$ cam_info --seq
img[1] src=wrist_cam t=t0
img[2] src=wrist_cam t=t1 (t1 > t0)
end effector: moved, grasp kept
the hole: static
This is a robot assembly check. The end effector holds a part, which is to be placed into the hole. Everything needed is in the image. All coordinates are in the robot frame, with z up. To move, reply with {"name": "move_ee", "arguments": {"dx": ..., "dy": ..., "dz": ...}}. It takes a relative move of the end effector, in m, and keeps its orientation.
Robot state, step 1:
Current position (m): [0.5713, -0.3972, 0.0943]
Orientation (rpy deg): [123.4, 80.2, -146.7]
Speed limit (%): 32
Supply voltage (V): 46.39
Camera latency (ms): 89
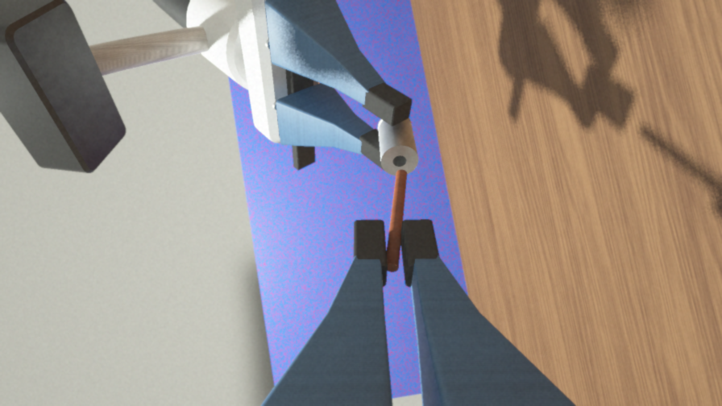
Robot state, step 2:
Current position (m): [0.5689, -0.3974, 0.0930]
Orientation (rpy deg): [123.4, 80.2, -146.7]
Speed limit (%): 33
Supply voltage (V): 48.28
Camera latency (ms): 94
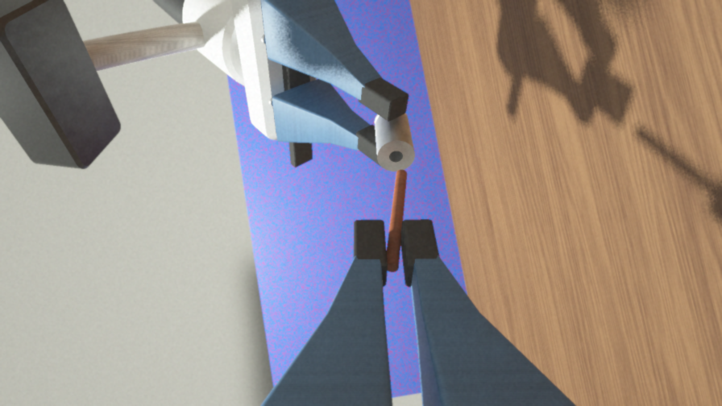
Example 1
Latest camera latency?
94 ms
